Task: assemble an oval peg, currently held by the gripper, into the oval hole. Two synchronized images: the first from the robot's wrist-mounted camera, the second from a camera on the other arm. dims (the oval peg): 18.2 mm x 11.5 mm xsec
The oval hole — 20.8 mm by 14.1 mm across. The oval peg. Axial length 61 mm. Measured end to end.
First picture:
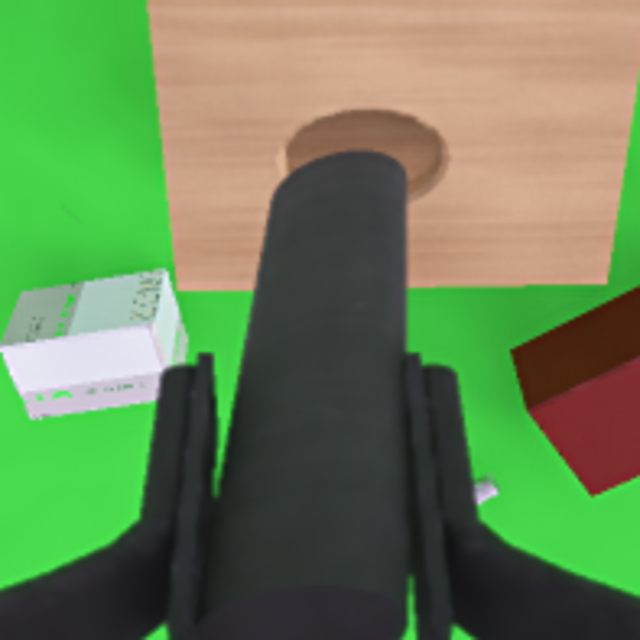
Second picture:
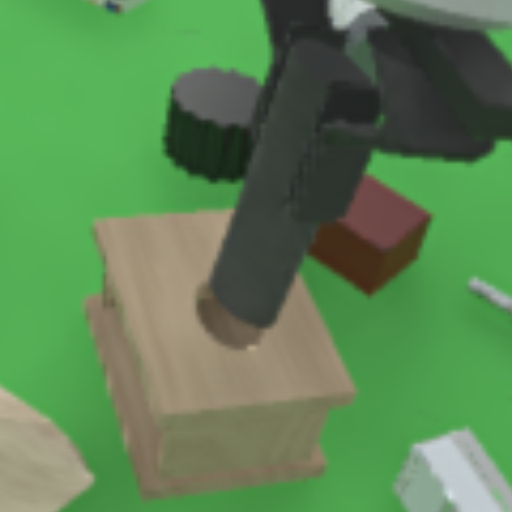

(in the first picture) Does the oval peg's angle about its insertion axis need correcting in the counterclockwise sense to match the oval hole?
No.
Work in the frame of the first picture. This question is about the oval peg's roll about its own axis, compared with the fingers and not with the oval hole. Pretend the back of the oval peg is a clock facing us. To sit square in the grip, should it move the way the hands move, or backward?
It should move the way the hands move, 27°.
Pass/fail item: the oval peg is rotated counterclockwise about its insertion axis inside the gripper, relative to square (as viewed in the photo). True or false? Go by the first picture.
True
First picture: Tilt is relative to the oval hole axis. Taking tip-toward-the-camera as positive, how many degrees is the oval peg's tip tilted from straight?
4 degrees
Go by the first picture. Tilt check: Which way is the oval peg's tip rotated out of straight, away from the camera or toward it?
The tip is rotated 4° toward the camera.
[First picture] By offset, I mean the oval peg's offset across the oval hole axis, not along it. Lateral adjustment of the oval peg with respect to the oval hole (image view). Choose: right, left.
Right
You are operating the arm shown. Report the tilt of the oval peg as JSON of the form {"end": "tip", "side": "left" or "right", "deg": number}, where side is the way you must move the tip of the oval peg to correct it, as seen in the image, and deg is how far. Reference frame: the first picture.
{"end": "tip", "side": "left", "deg": 5}
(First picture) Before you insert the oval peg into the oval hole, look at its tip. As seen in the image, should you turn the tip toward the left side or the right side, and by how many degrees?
The left side, 5 degrees
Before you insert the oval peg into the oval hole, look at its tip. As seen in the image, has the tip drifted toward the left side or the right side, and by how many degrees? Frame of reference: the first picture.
The right side, 5 degrees
